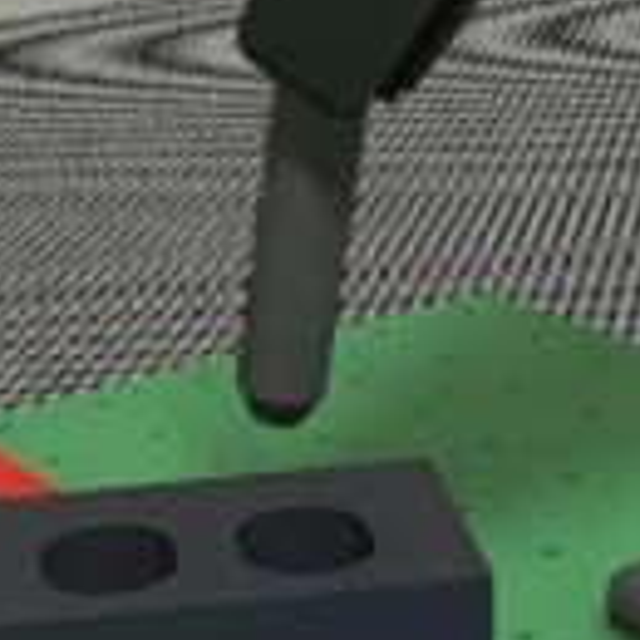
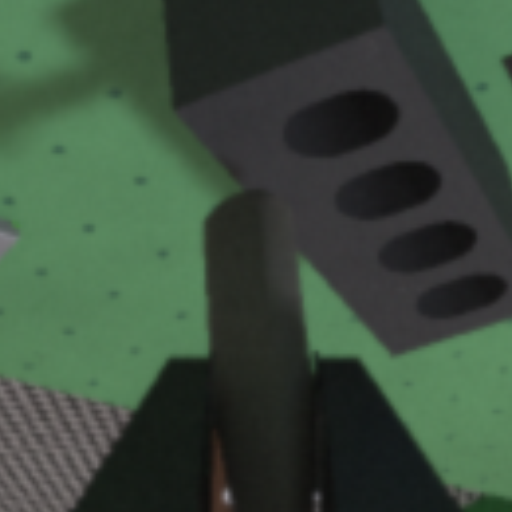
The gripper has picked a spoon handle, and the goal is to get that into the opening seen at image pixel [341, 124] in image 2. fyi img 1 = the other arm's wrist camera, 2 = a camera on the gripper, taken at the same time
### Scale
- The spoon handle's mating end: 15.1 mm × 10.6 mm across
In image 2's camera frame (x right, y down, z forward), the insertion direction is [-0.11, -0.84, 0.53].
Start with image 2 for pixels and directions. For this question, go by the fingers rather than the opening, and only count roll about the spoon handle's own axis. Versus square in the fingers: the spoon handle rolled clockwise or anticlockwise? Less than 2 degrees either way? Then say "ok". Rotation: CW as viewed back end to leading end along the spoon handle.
anticlockwise

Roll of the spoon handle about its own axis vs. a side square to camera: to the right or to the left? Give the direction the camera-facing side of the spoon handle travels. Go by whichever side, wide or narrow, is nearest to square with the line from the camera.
left

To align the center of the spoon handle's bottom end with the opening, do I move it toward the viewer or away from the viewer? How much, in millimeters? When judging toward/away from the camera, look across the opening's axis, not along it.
6.5 mm toward

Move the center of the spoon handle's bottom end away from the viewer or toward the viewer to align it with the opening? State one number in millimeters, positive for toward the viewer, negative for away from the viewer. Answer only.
6.5

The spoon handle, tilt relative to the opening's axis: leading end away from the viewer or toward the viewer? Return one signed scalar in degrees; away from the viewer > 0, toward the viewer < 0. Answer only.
10.4

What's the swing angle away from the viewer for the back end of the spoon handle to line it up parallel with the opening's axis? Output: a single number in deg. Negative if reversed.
10.4

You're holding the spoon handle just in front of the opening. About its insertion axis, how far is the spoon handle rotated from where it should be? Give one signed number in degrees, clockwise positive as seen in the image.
+4.1°

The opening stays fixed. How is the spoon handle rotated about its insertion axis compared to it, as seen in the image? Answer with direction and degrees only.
clockwise 4.1 degrees
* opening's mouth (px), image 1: [304, 539]
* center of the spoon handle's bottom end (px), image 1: [276, 413]
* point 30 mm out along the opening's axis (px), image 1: [292, 276]
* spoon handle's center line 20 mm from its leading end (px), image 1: [299, 247]
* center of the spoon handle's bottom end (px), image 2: [245, 205]
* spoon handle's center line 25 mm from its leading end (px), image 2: [256, 320]
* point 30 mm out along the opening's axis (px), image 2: [370, 278]
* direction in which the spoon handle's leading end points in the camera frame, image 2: [-0.07, -0.74, 0.67]
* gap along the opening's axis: 8.4 mm
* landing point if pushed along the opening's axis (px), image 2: [240, 165]
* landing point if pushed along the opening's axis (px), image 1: [279, 479]
